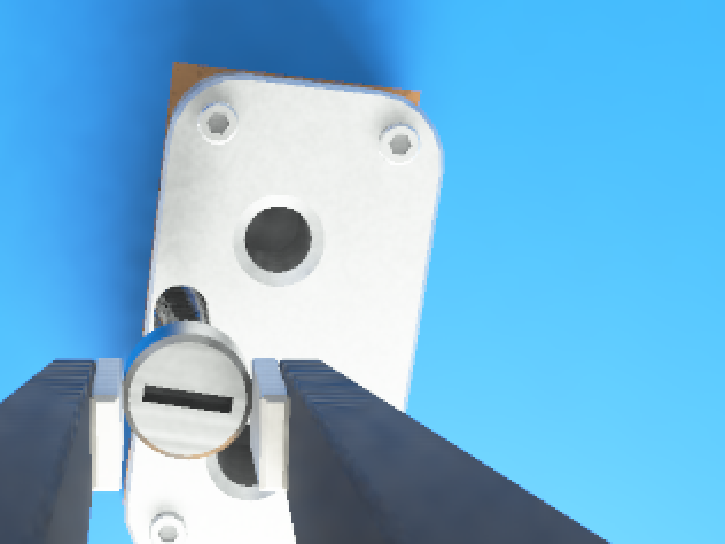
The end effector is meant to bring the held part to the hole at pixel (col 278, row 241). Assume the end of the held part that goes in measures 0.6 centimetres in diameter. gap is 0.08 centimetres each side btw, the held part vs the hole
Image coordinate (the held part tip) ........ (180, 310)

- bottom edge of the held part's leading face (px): (180, 336)
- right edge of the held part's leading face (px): (207, 310)
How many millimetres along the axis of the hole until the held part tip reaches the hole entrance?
Can't tell exactly when looking along the axis: roughly 0 to 10 mm. A side view would settle it.
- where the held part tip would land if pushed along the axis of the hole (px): (181, 300)
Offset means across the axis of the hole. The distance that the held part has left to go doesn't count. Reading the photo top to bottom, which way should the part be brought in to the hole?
Toward the top
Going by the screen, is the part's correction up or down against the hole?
The correction is up on the screen.
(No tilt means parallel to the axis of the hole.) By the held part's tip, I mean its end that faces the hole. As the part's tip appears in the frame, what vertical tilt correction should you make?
Tip tilted down
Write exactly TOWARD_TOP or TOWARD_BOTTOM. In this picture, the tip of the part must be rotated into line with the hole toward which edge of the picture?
TOWARD_BOTTOM
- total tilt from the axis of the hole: 4°
